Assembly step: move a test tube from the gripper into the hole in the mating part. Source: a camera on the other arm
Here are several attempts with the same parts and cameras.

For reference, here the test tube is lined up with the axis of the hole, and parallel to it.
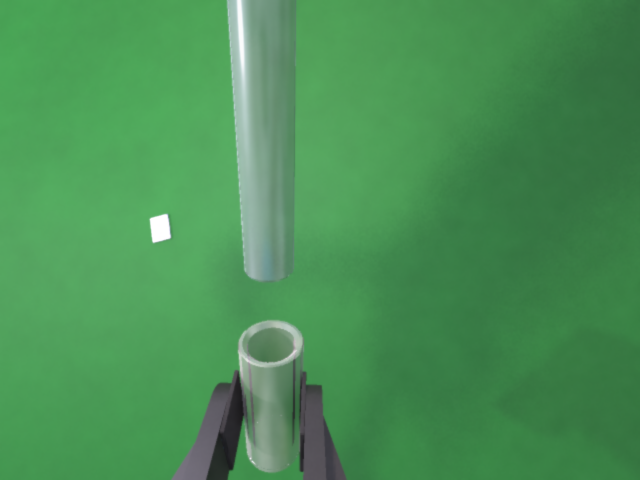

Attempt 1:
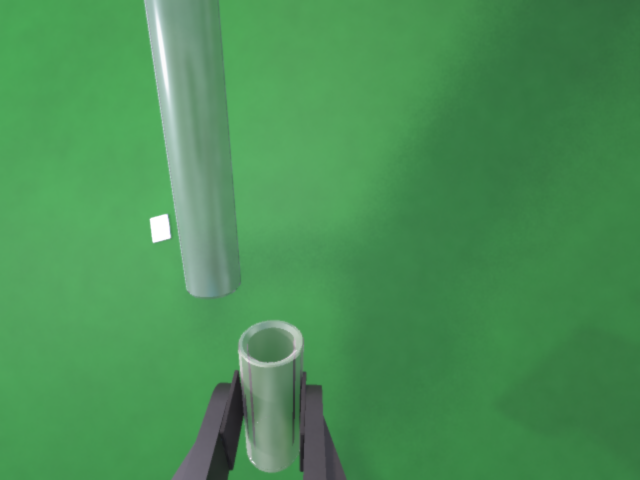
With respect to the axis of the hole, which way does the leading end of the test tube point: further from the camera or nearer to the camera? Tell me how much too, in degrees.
5° nearer
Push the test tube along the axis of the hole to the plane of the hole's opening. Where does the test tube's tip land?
(222, 356)
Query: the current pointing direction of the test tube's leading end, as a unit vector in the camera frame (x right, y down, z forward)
[-0.01, 0.94, 0.33]
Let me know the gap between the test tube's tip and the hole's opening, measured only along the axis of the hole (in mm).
23.6

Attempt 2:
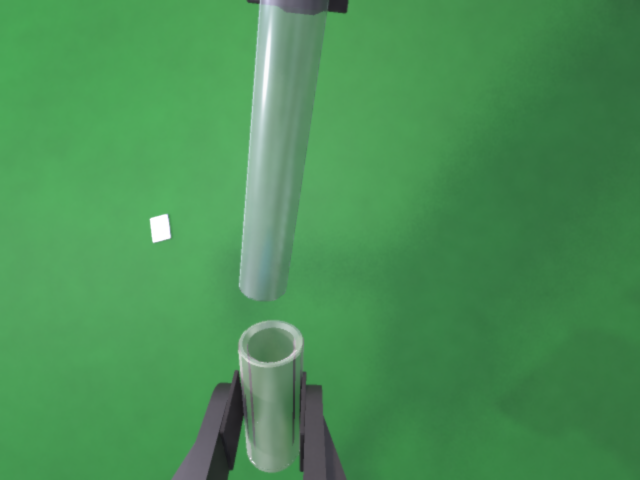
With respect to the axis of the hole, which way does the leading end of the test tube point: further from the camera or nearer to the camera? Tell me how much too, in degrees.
1° further
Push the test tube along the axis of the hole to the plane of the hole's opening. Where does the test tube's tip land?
(264, 338)
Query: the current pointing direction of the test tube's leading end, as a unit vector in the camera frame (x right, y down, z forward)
[-0.16, 0.90, 0.40]
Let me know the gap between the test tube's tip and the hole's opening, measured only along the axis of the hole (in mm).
18.5
